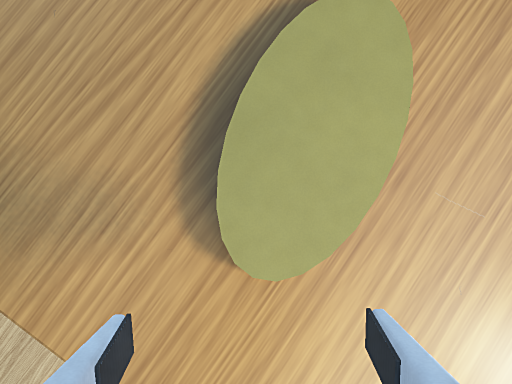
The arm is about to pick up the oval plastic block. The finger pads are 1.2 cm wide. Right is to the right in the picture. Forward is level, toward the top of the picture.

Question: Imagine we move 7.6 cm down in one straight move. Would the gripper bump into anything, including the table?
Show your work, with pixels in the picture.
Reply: Path of the gripper's tip: [249, 330] to [251, 303]
Height above the table: 12.9 cm to 5.2 cm
Nothing is in the way.
Answer: No

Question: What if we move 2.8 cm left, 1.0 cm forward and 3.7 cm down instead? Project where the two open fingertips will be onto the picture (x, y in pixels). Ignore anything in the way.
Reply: [87, 288] and [264, 284]

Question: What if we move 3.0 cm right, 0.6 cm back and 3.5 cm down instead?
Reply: [241, 332] and [423, 328]

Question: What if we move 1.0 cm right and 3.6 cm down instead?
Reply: [187, 316] and [368, 312]
